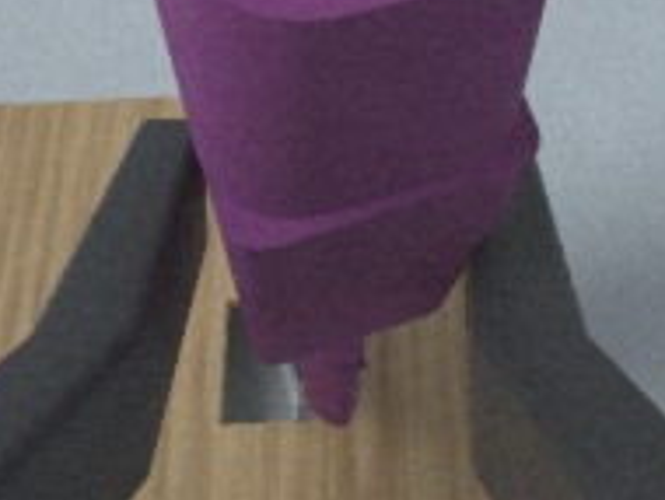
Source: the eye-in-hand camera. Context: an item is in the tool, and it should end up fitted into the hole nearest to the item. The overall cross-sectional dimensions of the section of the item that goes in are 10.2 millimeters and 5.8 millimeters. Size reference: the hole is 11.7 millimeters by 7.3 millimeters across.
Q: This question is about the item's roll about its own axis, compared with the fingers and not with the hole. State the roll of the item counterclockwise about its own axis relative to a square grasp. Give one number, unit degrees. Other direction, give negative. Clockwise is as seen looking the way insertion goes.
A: 20
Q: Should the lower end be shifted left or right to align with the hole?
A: left
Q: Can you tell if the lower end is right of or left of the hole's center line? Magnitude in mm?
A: right, 4.3 mm
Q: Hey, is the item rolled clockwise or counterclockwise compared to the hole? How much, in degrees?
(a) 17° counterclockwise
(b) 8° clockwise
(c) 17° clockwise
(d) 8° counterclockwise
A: a
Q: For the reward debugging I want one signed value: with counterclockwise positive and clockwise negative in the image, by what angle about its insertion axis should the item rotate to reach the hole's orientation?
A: -17°
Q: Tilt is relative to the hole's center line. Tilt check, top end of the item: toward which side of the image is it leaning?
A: Right
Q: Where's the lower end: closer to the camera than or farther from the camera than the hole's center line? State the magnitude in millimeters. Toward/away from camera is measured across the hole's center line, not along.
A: closer, 1.6 mm
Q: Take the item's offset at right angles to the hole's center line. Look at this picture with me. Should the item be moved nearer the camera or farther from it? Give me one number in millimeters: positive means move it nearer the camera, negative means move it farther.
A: -1.6 mm
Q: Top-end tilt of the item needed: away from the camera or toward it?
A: The top end needs tilting 5° away from the camera.
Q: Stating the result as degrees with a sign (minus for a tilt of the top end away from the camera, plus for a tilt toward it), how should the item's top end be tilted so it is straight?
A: -5°
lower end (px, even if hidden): [310, 361]
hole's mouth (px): [262, 358]
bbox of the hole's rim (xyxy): [220, 296, 302, 423]
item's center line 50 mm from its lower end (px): [329, 93]
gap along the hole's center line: 0.8 mm
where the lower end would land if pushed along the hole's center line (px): [311, 364]
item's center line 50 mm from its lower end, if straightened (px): [273, 45]
